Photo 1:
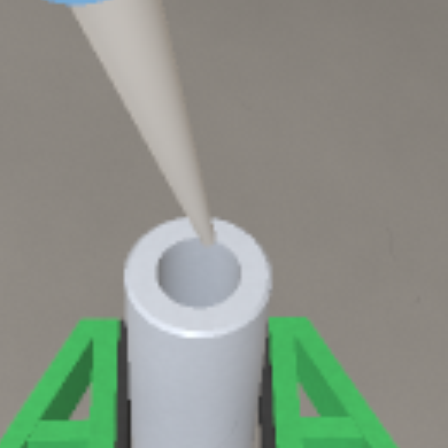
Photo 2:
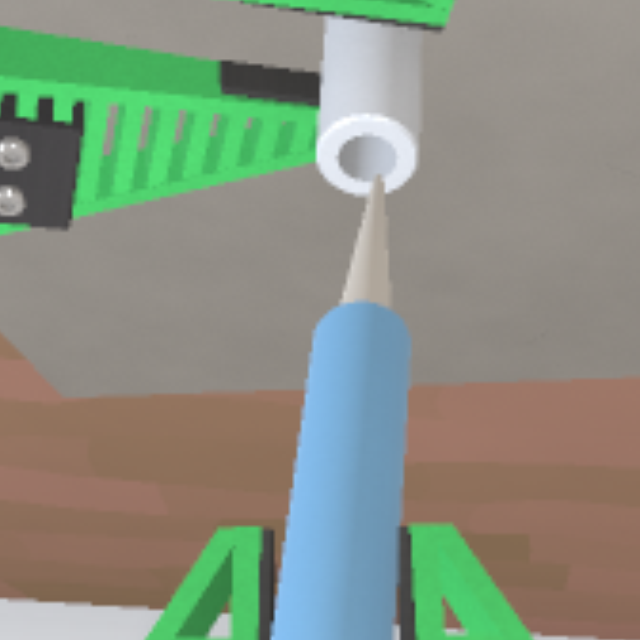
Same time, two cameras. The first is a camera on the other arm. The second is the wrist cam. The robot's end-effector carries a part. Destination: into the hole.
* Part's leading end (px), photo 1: [208, 240]
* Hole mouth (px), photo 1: [198, 272]
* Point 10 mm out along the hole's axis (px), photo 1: [201, 195]
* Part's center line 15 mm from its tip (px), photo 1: [167, 131]
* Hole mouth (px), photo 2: [367, 158]
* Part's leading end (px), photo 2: [378, 179]
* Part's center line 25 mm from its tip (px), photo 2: [367, 293]
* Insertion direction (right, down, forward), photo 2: [0.05, -0.85, 0.53]
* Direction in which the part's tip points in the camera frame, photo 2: [0.08, -0.70, 0.71]
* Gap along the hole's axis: 2.2 mm
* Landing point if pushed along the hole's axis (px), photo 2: [378, 166]
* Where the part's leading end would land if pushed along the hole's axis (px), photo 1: [208, 256]
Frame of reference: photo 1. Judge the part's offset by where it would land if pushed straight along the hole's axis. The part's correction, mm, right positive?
-0.7 mm
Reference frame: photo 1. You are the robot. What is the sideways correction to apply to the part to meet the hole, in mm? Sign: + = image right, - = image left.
-0.7 mm
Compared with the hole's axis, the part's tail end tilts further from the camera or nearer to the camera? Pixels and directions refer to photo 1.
Nearer
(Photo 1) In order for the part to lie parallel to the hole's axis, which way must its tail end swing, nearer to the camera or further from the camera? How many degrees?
Further, 5 degrees
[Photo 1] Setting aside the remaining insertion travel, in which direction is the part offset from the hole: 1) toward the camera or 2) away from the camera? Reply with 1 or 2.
2
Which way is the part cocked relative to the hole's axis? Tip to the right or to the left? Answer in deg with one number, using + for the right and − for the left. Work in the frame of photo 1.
13
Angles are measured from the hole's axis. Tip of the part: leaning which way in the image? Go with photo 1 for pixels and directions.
Right
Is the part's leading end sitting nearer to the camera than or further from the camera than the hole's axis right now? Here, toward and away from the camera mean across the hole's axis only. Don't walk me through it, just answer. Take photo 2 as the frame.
Further
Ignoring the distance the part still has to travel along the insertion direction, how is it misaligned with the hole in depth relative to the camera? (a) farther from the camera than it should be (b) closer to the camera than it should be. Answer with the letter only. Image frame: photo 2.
a
